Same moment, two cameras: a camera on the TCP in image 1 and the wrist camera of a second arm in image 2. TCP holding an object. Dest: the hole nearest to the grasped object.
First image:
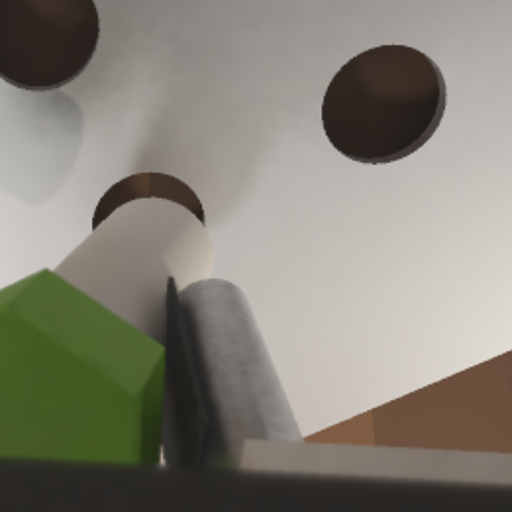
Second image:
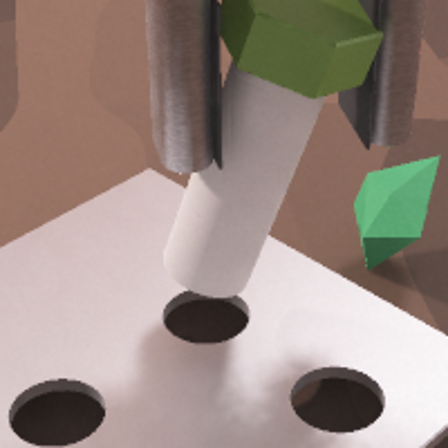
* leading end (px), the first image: [153, 255]
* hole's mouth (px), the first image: [148, 226]
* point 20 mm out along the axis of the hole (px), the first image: [159, 279]
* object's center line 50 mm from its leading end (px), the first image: [35, 409]
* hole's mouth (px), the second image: [206, 315]
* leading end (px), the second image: [205, 267]
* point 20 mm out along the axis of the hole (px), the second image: [204, 232]
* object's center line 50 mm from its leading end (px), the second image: [295, 36]
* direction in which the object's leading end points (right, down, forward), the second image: [-0.32, 0.72, 0.62]
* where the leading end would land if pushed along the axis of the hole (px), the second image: [207, 314]
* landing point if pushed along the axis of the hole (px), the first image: [147, 226]
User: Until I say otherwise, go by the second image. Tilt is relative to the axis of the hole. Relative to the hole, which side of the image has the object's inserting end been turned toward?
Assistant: Left
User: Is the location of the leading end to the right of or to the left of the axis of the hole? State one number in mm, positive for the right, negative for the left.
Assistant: 0.1
